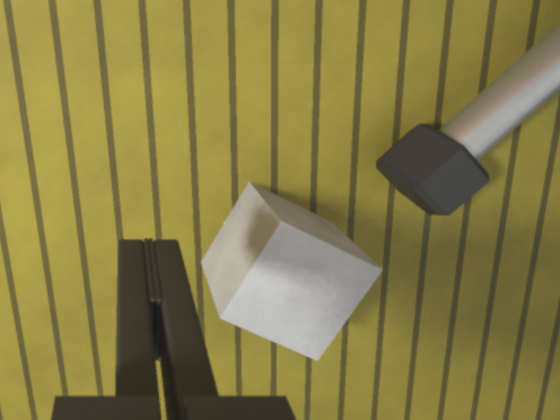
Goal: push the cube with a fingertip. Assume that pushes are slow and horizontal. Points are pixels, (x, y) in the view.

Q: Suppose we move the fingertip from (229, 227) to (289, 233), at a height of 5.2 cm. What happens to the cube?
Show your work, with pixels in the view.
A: In the view, it goes mostly right.
The center of mass is at (281, 265). Projected to the push's height, it's at (295, 287).
The push's line passes above the center of mass.
Pushing right, above the center of mass, turns it clockwise.
Answer: It slides, and turns clockwise by about 25° (seen from above).
